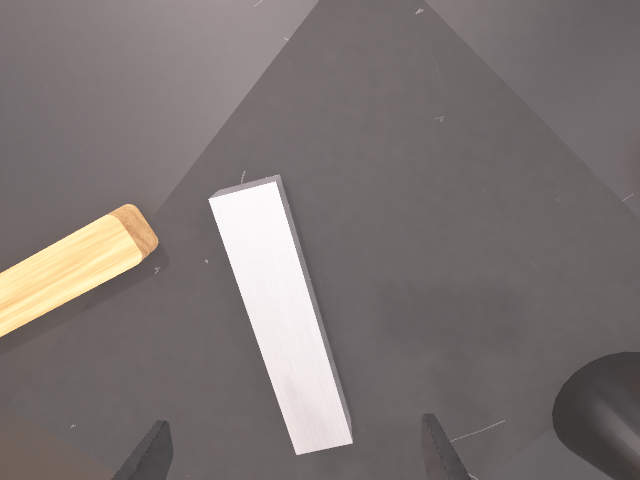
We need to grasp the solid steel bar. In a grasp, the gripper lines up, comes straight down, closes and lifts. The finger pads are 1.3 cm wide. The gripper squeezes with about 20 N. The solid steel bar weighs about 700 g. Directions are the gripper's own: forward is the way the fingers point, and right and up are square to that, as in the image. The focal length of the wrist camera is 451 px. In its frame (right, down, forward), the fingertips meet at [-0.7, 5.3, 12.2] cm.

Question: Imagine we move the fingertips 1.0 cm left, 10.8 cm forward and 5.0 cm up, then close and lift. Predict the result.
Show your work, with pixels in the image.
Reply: Open fingertips: [209, 184] and [354, 179]
Their height above the table: 0.8 cm
Way in: clear.
The fingers overlap it by 1.2 cm from their tips.
Width at the pads: 3.1 cm
Once gripped, the pads press on it head-on.
Weight: about 700 g
Center of mass: [288, 322], 7.1 cm horizontally from the middle of where it's gripped
That's more twist than the pads can resist.
Answer: It swings in the fingers, since they grip too far from its center of mass.
